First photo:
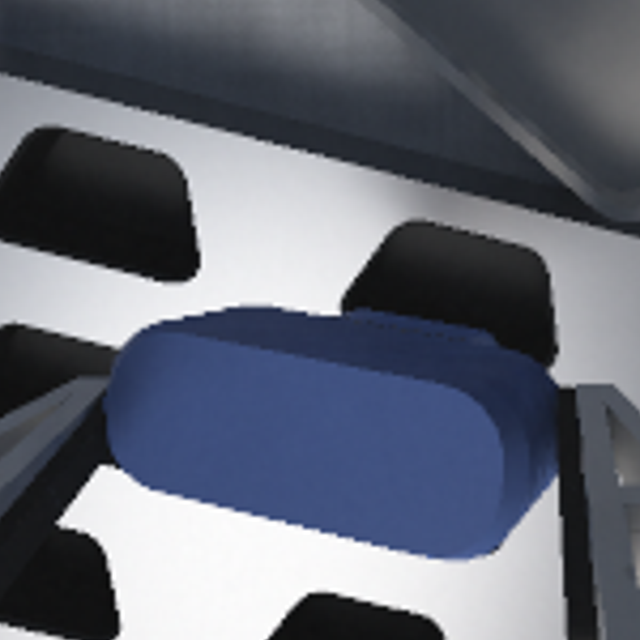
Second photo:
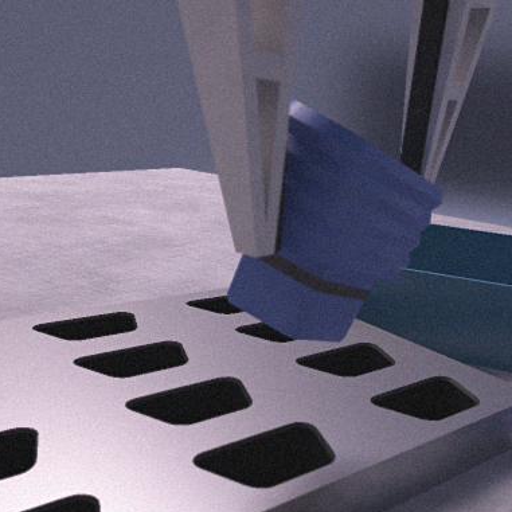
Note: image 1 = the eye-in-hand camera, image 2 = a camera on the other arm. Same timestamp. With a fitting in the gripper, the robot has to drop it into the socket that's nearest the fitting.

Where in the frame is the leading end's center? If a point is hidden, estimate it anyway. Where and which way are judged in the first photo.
(418, 378)

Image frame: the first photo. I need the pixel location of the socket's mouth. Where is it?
(458, 293)

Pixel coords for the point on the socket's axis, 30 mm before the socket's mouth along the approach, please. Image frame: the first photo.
(444, 373)

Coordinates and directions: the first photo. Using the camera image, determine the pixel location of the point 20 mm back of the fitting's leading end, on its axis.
(360, 407)

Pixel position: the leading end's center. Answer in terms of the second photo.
(294, 322)

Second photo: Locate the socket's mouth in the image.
(274, 455)

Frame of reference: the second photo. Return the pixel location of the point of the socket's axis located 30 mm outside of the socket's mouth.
(280, 340)

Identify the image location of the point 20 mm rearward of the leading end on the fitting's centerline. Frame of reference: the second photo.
(335, 235)

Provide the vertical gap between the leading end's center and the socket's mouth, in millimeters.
33.6

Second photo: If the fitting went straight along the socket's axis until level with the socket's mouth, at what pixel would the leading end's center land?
(285, 451)

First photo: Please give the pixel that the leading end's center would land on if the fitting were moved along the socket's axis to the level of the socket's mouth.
(438, 287)

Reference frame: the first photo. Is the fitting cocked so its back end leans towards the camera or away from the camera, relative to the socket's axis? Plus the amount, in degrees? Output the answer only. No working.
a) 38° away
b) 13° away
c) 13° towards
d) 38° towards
c

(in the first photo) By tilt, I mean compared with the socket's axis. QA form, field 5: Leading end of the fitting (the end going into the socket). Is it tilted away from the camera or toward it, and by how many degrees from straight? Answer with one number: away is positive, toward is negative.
13°

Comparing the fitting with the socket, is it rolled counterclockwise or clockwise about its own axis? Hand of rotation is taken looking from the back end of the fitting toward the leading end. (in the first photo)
Counterclockwise

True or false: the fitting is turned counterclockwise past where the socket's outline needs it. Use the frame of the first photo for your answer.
True

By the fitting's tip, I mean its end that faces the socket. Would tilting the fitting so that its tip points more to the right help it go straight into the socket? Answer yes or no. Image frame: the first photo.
no

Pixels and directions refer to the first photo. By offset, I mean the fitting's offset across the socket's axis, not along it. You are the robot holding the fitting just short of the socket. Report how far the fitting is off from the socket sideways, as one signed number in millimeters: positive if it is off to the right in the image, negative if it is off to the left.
-3.5 mm

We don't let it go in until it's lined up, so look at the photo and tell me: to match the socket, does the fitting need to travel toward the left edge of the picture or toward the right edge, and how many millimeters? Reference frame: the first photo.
Toward the right edge, 3.5 mm

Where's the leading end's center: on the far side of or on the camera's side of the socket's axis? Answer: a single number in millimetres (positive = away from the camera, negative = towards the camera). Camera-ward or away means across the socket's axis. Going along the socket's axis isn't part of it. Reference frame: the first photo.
-0.4

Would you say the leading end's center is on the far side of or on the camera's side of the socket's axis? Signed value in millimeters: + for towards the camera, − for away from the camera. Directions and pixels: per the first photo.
0.4
